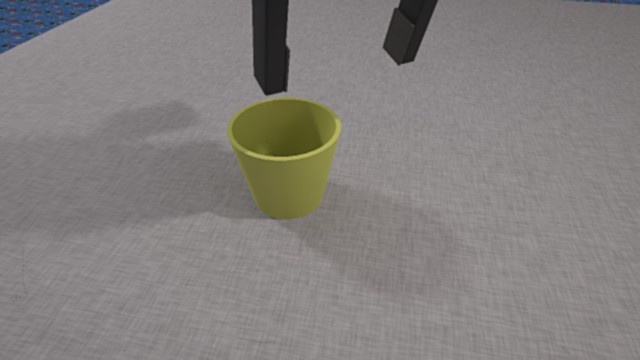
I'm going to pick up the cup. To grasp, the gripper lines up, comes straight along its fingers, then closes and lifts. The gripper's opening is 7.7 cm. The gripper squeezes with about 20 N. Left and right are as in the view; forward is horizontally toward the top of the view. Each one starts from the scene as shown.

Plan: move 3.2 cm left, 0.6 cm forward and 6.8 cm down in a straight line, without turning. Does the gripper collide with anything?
Yes.

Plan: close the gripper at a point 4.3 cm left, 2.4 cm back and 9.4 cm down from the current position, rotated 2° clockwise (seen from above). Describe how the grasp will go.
A finger hits the cup on the way in.

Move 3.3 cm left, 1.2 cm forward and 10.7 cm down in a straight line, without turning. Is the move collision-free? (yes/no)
no

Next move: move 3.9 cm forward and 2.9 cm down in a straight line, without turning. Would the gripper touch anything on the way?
No.

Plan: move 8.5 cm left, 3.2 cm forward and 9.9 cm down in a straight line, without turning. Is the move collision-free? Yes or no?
No
